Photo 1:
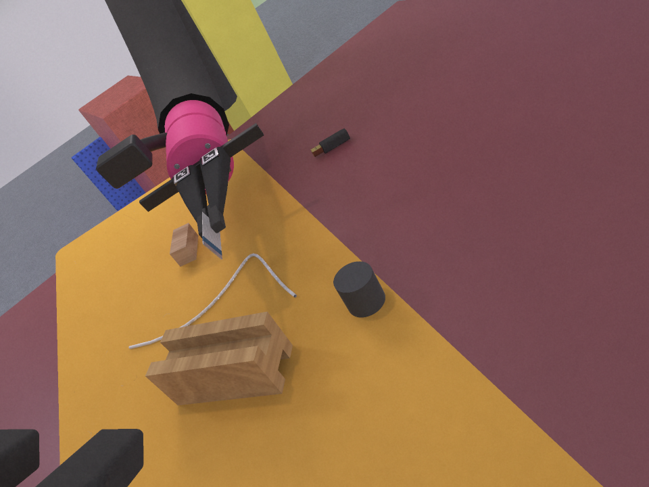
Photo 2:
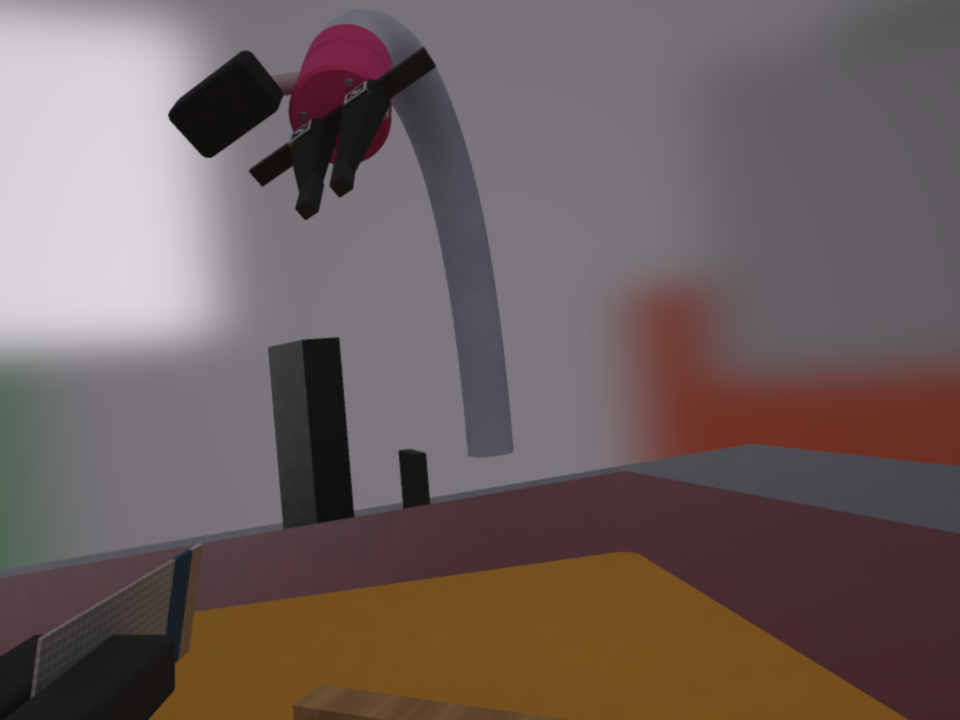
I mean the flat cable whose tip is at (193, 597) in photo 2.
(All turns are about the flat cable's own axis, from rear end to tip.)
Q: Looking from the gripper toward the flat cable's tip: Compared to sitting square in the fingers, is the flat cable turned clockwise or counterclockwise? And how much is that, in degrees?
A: 8° clockwise
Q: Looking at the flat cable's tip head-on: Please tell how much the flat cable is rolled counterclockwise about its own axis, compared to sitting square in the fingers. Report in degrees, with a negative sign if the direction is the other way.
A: 8
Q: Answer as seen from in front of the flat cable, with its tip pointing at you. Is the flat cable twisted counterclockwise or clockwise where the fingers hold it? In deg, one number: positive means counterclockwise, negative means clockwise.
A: 8
